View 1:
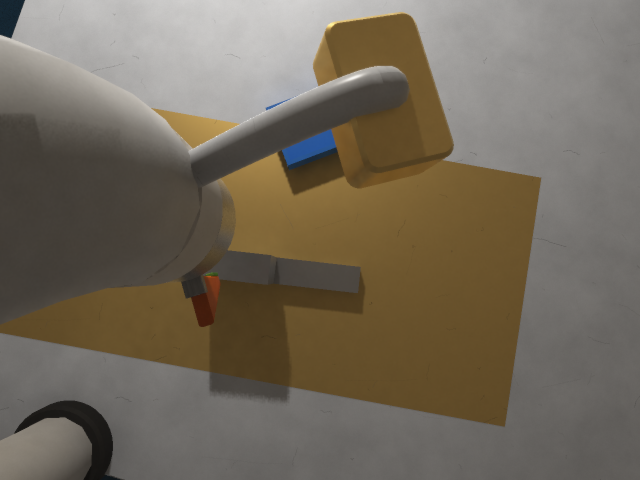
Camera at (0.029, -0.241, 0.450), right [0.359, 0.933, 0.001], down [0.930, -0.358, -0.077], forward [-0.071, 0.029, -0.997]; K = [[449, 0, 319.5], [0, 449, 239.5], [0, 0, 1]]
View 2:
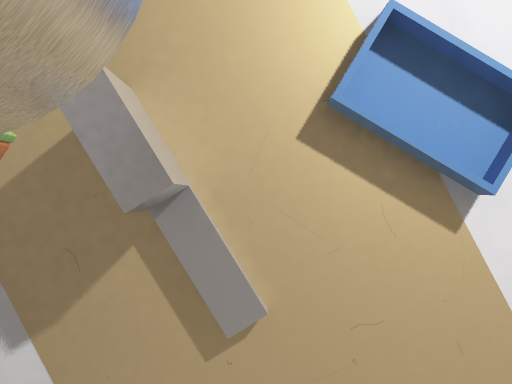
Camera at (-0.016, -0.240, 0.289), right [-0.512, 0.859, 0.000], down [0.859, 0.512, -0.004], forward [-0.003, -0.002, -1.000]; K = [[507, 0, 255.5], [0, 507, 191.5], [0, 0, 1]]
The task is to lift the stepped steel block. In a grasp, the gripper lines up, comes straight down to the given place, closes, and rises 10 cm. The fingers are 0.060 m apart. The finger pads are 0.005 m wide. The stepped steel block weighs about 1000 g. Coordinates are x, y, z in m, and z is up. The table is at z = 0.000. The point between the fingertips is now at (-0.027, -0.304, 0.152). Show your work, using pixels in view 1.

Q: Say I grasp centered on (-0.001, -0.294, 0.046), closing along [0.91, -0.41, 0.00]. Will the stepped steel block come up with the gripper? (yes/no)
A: Open fingertips: (250, 298) and (254, 231)
Their height above the table: 0.046 m
Way in: clear.
The fingers overlap it by 0.018 m from their tips.
Width at the pads: 0.026 m
Once gripped, the pads press on it about 5° from head-on.
Weight: about 1000 g
Center of mass: (255, 268), 0.001 m horizontally from the middle of where it's gripped
The pads can hold that.
Answer: yes
